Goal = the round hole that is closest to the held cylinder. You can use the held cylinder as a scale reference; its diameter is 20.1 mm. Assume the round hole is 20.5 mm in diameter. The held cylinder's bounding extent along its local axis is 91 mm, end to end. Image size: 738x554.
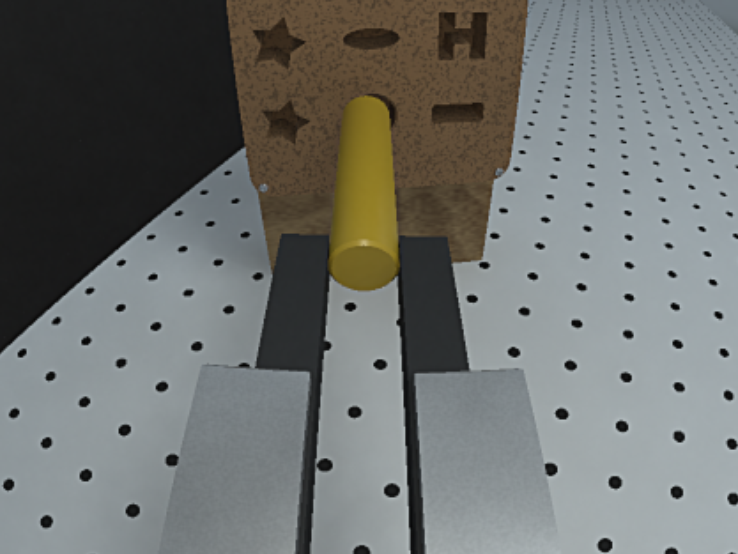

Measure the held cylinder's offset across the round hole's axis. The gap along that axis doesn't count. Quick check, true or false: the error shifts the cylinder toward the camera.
True
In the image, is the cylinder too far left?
Yes
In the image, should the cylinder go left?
No
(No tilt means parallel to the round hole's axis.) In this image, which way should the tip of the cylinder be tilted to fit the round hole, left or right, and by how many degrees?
Left, 6 degrees
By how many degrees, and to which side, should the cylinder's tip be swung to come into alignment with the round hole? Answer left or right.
6 degrees, left
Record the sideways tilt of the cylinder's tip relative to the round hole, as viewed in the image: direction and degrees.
Right, 6°
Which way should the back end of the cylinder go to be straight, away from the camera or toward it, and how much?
Toward the camera, 2 degrees.
